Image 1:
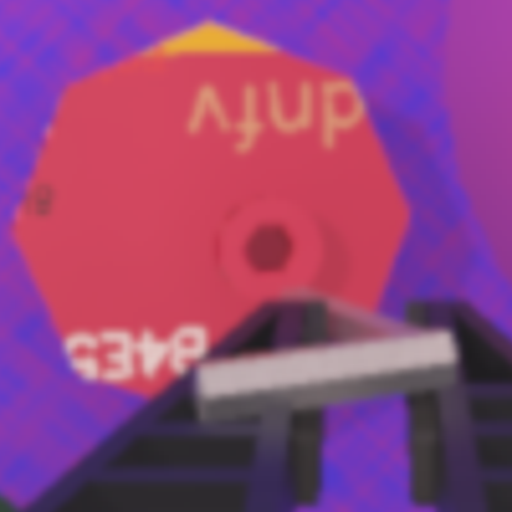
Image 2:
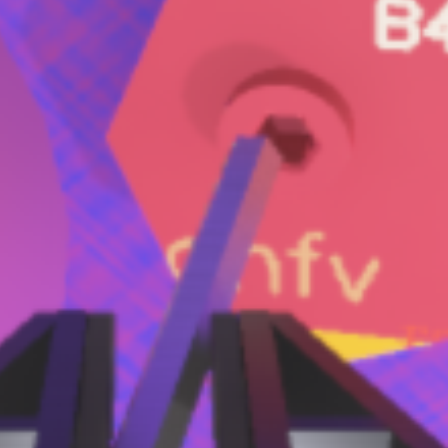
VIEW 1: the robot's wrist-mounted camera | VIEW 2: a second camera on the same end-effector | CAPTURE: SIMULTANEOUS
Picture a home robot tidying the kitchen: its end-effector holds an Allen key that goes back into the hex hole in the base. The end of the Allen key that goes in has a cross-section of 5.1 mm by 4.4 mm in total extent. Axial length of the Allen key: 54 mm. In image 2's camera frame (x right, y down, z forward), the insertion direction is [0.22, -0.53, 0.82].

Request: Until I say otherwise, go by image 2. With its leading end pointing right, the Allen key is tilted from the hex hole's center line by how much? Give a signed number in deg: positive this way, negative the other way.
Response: +1
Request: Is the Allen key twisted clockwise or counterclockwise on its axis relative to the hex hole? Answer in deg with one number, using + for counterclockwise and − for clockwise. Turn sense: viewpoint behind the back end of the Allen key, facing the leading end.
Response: +4
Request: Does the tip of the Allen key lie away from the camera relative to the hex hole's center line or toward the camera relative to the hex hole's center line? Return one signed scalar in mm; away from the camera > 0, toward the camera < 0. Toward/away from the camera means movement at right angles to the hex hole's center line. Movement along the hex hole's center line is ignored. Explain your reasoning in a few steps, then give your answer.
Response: Leading end at (254, 155), hex hole at (283, 143)
Gap along the axis ≈ 11.2 mm
Pushed straight in, it lands at (277, 90)
Its miss has a component of 47.8 px toward the camera
Scale that way ≈ 9.14 px/mm
Offset = 47.8 / 9.14 = 5.2 mm
Answer: -5.2
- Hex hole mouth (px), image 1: (271, 250)
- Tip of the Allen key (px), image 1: (294, 307)
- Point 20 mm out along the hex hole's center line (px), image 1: (302, 265)
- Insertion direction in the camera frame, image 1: [-0.22, -0.04, 0.97]
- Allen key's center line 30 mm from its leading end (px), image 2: (174, 373)
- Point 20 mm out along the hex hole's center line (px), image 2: (242, 265)
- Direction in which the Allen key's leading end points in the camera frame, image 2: [0.24, -0.55, 0.80]
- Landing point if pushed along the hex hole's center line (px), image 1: (277, 296)
